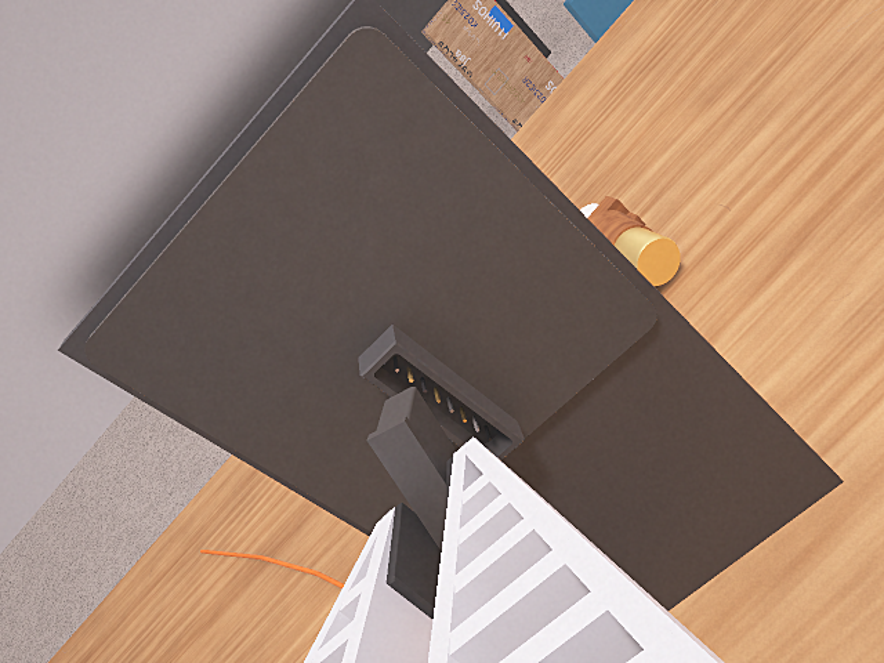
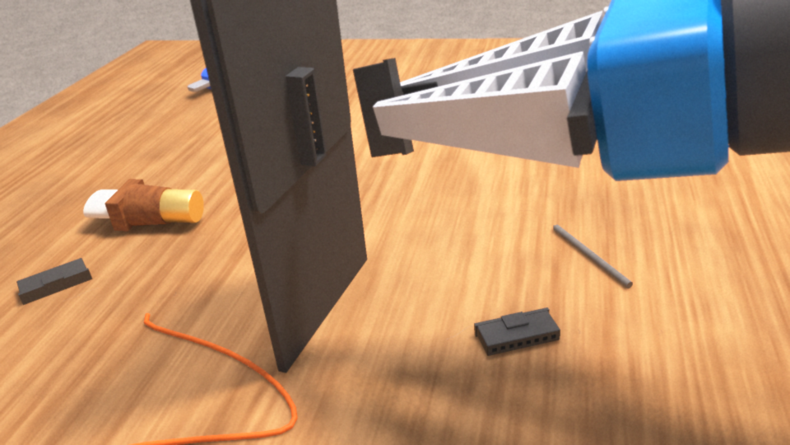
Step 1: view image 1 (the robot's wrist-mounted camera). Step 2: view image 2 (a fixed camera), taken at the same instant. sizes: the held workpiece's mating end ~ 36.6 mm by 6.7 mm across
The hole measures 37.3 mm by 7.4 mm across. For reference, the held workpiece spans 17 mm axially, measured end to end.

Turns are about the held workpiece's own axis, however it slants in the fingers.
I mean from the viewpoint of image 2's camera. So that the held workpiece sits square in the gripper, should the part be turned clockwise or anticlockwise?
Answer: anticlockwise
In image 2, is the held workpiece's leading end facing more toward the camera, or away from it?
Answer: away
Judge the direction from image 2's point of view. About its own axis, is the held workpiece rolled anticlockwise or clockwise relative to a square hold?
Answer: clockwise
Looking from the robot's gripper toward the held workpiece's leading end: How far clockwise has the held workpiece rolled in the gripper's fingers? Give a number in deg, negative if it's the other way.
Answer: +15.5
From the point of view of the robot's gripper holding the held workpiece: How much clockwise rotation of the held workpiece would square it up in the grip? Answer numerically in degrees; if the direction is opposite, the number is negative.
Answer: -15.5
